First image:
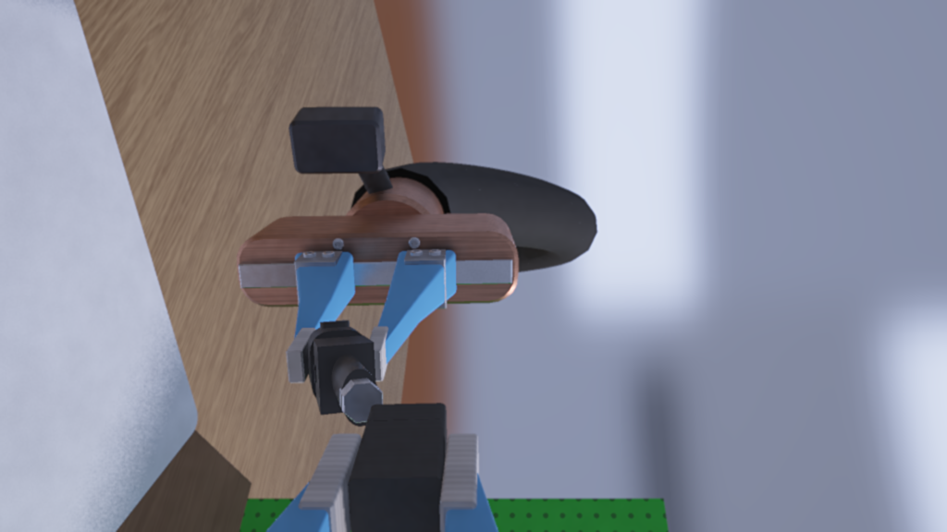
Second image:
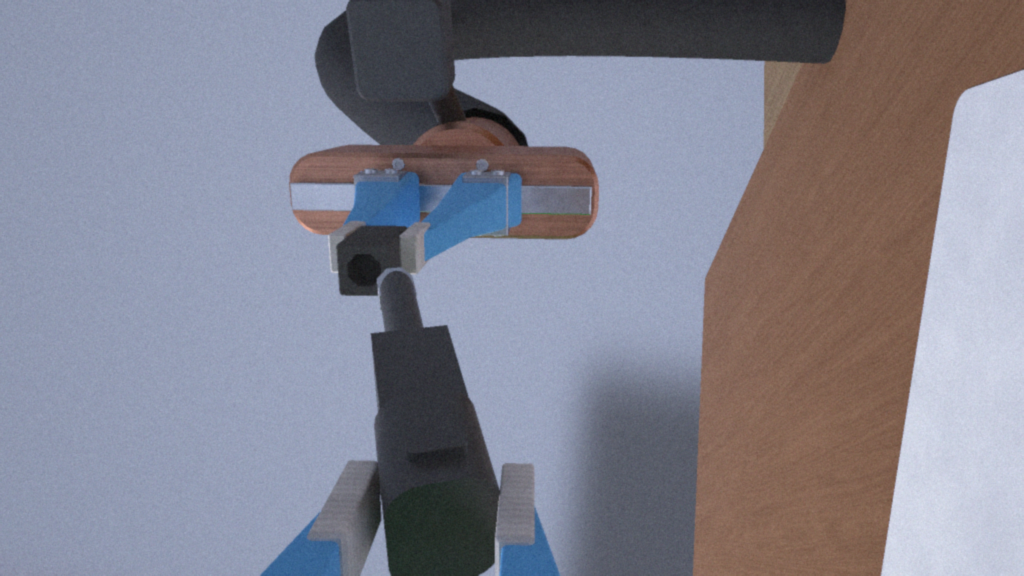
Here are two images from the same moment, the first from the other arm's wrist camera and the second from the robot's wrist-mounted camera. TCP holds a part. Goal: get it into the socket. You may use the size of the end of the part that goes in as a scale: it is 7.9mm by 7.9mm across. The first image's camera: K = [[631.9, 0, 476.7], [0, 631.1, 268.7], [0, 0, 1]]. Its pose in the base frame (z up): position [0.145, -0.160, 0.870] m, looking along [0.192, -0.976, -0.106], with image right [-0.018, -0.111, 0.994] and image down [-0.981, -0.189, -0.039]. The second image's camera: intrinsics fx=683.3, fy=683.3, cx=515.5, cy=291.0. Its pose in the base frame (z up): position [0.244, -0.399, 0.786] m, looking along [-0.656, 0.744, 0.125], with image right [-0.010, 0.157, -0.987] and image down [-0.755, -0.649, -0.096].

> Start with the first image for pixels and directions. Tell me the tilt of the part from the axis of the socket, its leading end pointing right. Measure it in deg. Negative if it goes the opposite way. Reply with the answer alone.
+11

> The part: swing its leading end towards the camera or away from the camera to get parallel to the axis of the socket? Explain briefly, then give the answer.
Leading end at [363, 402]
50 mm back along its center line: [341, 368]
If it were straight, that would be at [390, 322]
The difference has a component of 51.2 px away from the camera
At about 3.4 px/mm, that's 51.2 / 3.4 = 15.1 mm
Its rear end leans asin(15.1 / 50) = 18° that way, so its leading end points towards the camera
=> away

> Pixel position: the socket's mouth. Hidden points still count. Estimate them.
[409, 436]

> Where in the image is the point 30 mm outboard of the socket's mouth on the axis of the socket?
[420, 371]

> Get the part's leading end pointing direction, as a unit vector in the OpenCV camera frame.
[0.29, -0.02, -0.96]

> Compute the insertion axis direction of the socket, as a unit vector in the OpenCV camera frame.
[0.03, 0.24, -0.97]

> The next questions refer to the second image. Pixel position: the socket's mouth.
[364, 270]

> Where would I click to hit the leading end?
[394, 282]

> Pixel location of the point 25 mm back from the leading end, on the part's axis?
[406, 343]

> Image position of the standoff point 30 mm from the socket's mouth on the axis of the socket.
[329, 307]

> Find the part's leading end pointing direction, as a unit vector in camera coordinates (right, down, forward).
[-0.24, -0.49, 0.83]

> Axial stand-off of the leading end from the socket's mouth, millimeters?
13.1 mm

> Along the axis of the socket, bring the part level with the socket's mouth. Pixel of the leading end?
[405, 268]

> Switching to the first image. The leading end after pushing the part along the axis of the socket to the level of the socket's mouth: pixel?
[352, 434]
